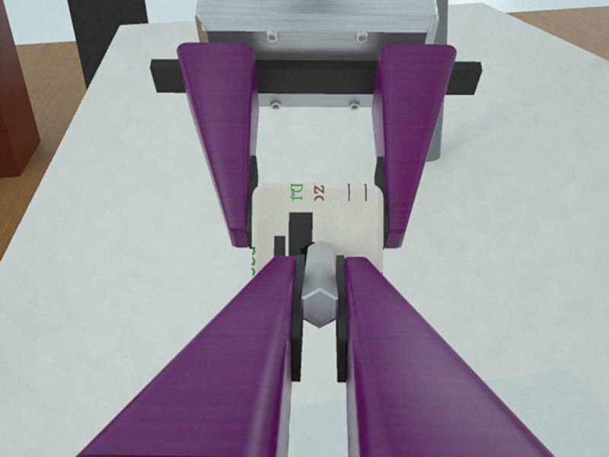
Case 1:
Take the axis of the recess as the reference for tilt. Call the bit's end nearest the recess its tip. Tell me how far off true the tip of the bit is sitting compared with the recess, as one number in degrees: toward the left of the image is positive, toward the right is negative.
-2°

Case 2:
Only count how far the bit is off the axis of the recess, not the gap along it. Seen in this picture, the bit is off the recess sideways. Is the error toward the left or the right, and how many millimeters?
Toward the right, 2 mm

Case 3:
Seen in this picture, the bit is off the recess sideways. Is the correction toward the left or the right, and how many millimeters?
Toward the left, 2 mm

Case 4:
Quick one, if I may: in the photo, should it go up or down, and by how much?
Down, 1 mm

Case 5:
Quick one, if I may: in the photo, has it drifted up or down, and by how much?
Up, 1 mm

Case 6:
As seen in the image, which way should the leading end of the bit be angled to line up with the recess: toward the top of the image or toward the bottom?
bottom

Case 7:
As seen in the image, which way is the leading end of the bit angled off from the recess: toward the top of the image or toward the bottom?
top
